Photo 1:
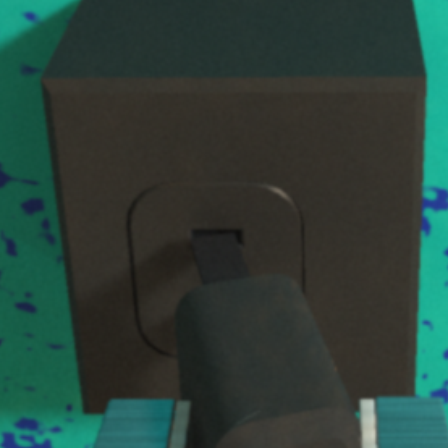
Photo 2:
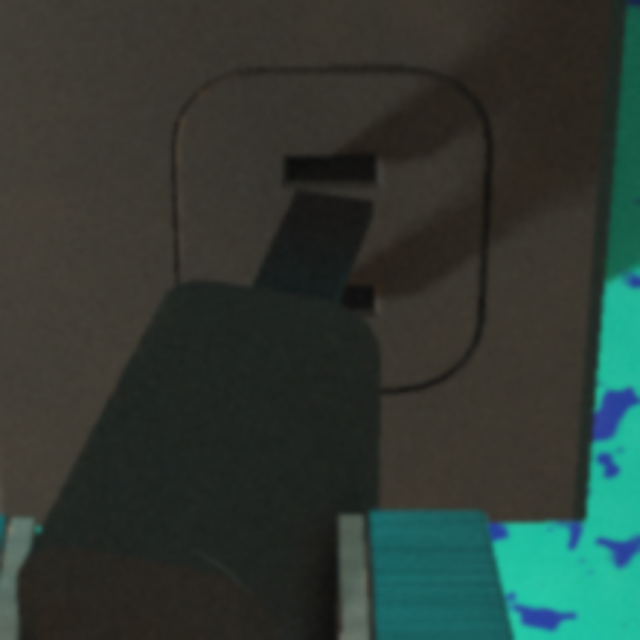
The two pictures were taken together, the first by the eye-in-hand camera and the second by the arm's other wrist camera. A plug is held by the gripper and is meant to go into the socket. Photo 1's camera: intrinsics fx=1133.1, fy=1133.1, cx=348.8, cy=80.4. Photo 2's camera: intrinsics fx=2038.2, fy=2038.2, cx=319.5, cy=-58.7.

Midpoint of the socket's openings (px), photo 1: (217, 274)
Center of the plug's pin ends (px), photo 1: (214, 276)
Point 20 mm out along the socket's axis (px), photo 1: (204, 363)
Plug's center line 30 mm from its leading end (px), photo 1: (257, 407)
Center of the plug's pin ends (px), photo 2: (335, 264)
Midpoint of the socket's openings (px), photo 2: (331, 237)
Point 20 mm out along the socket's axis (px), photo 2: (338, 393)
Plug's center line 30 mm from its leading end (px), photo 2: (229, 522)
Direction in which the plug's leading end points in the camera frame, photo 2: [0.25, -0.45, 0.86]
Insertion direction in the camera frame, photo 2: [-0.02, -0.44, 0.90]
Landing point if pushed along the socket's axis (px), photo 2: (335, 249)
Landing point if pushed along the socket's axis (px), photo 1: (215, 267)
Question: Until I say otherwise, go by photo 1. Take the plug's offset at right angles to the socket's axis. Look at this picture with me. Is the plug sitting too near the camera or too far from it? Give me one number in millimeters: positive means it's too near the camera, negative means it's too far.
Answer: +1.2 mm
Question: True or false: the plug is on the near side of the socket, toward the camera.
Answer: True
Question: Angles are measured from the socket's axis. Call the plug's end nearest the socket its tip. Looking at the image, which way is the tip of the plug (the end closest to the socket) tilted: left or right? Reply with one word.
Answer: left
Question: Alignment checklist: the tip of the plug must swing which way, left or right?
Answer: right
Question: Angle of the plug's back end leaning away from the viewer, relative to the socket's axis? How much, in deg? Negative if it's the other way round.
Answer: -5
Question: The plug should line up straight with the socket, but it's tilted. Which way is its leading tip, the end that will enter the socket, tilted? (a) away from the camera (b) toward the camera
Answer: a
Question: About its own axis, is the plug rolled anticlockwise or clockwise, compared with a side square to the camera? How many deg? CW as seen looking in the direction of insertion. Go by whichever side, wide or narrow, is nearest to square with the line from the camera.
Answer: Clockwise, 12°
